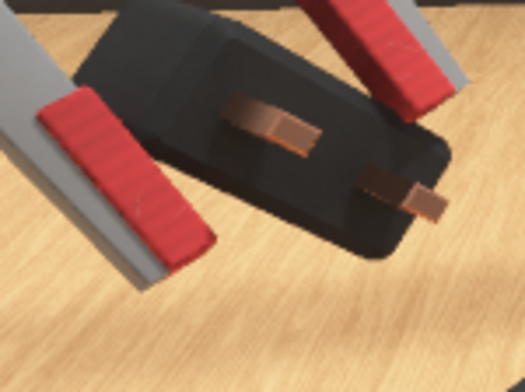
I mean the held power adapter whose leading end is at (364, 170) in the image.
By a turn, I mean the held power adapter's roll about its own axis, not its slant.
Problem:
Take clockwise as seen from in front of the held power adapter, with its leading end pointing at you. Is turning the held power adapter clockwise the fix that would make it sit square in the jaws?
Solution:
Yes
